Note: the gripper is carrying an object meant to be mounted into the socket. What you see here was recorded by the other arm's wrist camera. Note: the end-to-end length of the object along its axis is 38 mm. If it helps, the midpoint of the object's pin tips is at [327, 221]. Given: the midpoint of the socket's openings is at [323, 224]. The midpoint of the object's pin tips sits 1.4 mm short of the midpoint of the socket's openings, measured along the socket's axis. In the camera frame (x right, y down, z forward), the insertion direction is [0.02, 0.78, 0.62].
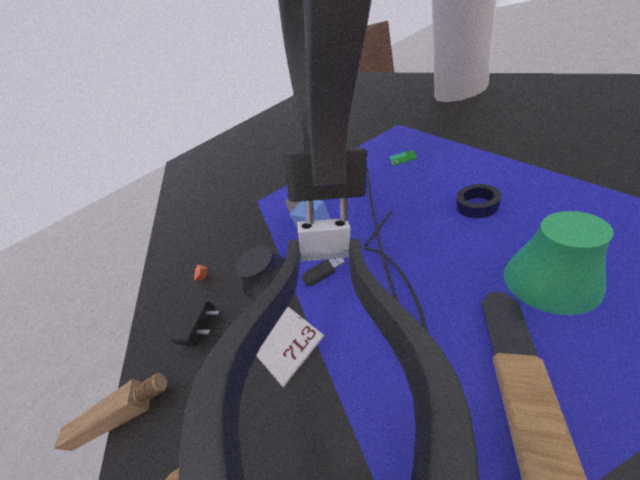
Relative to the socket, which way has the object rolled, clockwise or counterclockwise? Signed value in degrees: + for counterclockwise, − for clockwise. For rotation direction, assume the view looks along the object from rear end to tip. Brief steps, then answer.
Across its tip, its midline runs from [307, 223] to [347, 220]
Matched to the socket, that would run from [307, 223] to [347, 220]
So it's rolled about 0°
So: 0
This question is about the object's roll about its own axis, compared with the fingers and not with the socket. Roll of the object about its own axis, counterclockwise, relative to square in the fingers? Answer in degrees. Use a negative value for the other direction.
-7
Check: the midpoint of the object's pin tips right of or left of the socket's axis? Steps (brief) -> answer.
Tip at [327, 221], socket at [323, 224]
Gap along the axis ≈ 1.4 mm
Pushed straight in, it lands at [327, 223]
Its miss has a component of 4.1 px right
Scale that way ≈ 1.76 px/mm
Offset = 4.1 / 1.76 = 2.3 mm
So: right
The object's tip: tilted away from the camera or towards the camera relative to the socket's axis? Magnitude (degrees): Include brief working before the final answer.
If it were straight, the object would be seen about 56° from end-on
It's seen about 69° from end-on
Its rear end leans 69 - 56 = 13° away from the camera, so its tip points towards the camera
So: 13° towards
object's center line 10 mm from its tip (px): [326, 204]
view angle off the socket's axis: 55°
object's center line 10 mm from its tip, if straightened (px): [327, 206]
